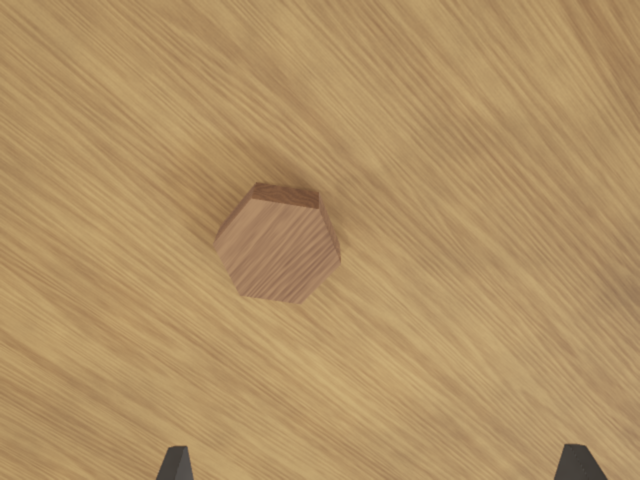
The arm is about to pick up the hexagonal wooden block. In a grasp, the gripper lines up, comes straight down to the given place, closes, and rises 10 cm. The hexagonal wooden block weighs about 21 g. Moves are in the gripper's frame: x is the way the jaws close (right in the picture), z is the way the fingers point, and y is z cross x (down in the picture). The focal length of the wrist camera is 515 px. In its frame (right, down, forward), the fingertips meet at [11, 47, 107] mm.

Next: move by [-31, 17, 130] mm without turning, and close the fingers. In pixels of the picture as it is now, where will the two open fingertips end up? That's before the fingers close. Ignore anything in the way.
[191, 241] and [361, 240]

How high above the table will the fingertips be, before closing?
5 mm

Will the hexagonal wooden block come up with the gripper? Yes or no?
Yes
